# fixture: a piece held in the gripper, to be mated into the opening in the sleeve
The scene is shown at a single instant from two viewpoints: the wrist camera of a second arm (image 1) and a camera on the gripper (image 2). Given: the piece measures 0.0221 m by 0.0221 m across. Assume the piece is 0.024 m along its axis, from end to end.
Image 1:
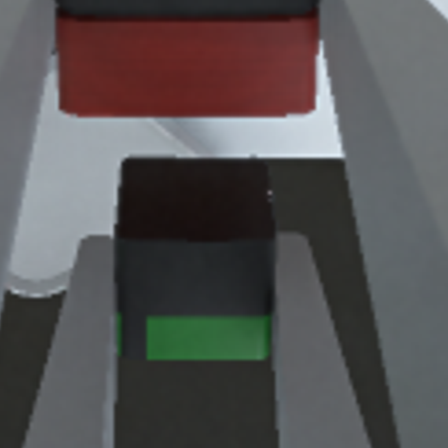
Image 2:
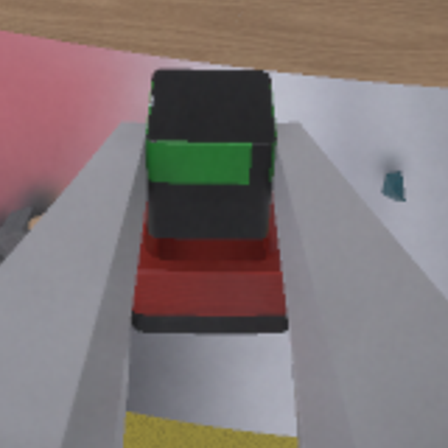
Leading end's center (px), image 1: [195, 197]
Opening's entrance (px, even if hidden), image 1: [187, 61]
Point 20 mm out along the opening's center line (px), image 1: [187, 170]
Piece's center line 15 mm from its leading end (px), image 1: [193, 272]
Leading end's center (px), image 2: [208, 199]
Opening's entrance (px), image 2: [212, 213]
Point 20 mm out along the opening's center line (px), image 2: [214, 146]
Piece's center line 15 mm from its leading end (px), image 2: [210, 142]
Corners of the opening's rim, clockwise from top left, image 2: [159, 175], [266, 176], [272, 254], [153, 253]
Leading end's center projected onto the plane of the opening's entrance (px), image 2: [207, 254]
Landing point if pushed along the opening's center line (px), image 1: [195, 101]

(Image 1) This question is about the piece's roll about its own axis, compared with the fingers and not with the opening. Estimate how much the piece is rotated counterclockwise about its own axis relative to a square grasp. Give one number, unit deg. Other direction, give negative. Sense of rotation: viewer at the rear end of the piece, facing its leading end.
0

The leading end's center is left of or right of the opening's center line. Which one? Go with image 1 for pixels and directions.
Right

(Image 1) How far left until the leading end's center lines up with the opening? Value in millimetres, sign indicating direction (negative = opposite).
1.2

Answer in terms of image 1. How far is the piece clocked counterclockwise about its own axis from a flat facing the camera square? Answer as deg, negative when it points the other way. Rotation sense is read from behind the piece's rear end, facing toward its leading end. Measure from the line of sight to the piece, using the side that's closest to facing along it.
-1

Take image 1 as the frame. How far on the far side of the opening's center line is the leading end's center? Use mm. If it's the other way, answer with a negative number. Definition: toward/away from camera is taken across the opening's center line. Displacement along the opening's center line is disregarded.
-12.3

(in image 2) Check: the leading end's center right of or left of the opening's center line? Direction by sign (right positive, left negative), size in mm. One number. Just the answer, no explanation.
-1.0
